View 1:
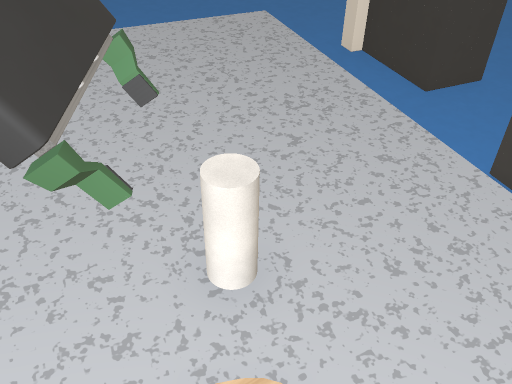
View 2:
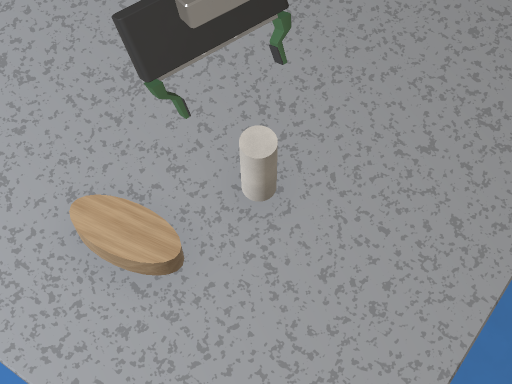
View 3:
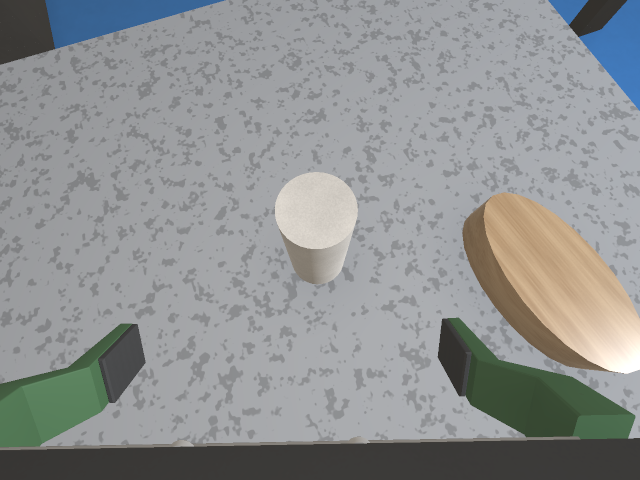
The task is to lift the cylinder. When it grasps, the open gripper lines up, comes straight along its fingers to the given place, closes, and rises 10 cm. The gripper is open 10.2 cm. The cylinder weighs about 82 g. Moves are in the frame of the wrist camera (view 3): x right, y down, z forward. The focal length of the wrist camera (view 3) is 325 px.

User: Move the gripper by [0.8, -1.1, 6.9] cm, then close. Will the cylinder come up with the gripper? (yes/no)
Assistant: no

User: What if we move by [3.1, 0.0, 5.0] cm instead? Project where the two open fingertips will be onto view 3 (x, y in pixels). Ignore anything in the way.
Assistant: [260, 311] and [465, 307]

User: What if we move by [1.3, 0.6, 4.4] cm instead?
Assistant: [218, 327] and [432, 323]
